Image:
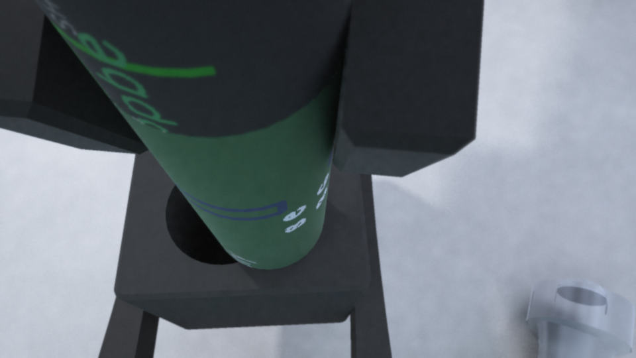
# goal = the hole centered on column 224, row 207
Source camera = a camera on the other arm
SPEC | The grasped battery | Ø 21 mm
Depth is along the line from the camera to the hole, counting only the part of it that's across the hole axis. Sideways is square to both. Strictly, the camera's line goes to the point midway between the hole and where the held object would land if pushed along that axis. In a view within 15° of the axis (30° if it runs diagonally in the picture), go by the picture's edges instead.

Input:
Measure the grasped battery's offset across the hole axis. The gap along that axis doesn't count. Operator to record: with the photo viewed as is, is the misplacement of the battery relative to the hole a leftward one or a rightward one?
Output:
Rightward

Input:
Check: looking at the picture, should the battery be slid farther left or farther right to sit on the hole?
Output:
Farther left

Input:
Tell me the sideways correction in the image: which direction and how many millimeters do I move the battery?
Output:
Left, 7.7 mm

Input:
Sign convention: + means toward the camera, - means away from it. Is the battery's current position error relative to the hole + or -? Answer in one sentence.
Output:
The error is +.

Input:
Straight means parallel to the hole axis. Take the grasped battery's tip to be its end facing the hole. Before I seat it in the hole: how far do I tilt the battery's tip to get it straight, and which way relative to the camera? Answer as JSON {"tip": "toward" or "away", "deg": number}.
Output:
{"tip": "toward", "deg": 3}
